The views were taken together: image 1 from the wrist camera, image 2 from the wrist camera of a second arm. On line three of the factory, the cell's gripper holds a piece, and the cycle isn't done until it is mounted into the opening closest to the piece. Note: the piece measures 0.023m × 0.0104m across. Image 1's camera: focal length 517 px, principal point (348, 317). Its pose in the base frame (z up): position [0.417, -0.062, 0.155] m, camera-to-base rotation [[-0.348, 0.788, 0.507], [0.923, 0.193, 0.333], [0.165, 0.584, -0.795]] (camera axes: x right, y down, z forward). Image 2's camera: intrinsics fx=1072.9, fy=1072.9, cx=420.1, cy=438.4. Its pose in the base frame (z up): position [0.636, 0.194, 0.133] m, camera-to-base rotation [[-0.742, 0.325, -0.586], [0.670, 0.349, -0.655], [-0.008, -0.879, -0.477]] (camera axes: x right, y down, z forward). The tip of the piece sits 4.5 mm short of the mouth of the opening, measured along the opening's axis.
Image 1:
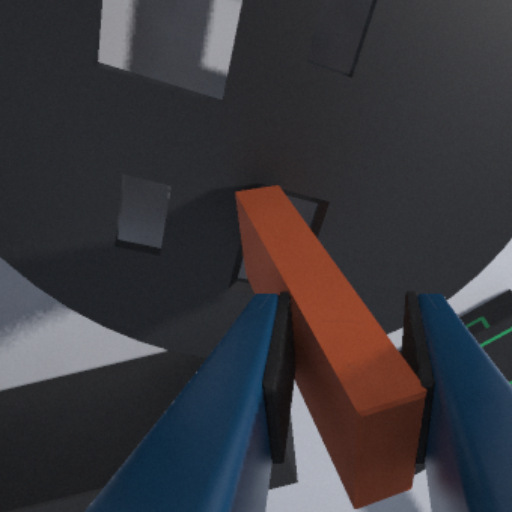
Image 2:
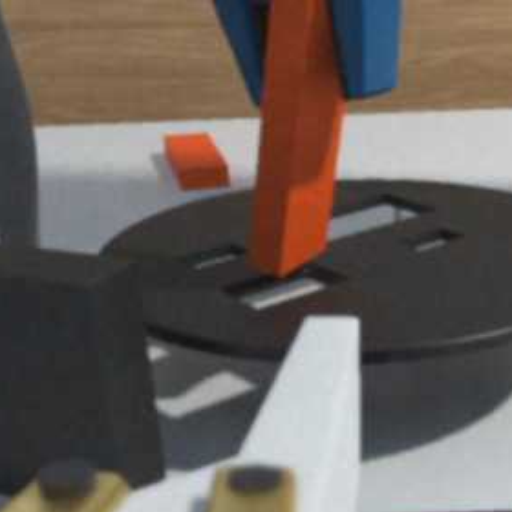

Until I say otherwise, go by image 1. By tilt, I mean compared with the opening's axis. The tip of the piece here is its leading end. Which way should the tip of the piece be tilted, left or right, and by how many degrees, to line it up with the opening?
Right, 13 degrees
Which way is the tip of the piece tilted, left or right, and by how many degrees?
Left, 13 degrees
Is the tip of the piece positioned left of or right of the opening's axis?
Left
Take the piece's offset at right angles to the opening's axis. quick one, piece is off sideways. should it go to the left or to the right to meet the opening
to the right
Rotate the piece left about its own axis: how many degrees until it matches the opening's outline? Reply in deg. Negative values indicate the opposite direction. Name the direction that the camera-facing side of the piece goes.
-19
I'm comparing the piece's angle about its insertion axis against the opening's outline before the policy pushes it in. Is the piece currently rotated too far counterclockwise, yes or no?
Yes.
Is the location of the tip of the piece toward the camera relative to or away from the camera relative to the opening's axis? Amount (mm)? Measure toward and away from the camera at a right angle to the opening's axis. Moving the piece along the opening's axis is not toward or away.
Toward, 7 mm
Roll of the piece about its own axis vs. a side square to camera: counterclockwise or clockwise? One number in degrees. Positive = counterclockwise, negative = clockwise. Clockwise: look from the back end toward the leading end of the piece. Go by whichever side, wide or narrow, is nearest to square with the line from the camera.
-21
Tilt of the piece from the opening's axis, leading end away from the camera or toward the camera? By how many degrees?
Toward, 2°
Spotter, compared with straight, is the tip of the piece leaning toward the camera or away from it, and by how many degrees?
Toward the camera, 2°
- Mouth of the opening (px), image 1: (277, 247)
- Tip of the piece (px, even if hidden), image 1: (261, 230)
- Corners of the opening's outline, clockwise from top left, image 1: (261, 191), (320, 207), (290, 295), (237, 284)
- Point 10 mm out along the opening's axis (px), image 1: (279, 266)
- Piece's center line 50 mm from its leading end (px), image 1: (333, 358)
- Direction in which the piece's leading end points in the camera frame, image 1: [-0.38, -0.58, 0.72]
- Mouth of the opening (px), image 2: (284, 283)
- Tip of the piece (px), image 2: (287, 257)
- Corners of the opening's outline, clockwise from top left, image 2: (225, 289), (307, 264), (341, 278), (259, 304)
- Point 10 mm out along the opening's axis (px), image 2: (282, 248)
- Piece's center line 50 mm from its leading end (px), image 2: (307, 79)
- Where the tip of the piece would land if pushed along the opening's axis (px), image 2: (288, 273)
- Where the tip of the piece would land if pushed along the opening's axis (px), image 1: (260, 222)
